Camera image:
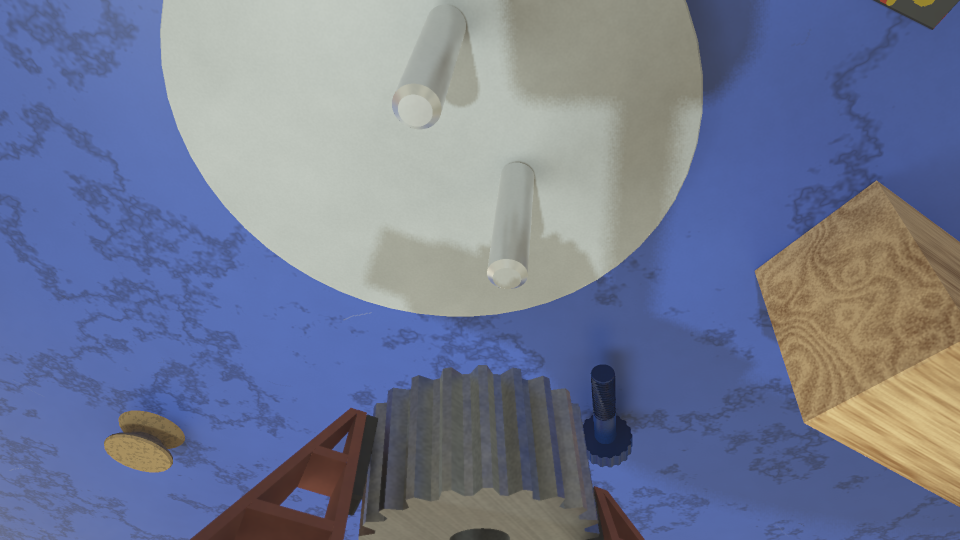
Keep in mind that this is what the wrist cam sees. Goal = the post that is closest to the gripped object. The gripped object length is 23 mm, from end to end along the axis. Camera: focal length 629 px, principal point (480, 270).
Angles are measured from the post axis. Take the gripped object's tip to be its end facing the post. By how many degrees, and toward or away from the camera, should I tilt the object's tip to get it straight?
3.6 degrees, away from the camera.

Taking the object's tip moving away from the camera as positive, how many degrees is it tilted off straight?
-3.6°

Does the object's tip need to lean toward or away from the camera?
It needs to lean away from the camera.

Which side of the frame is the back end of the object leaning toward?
Right

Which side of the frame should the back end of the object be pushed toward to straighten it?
Left

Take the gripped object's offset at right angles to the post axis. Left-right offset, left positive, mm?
3 mm

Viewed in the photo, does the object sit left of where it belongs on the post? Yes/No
Yes

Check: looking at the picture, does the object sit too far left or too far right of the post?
Too far left
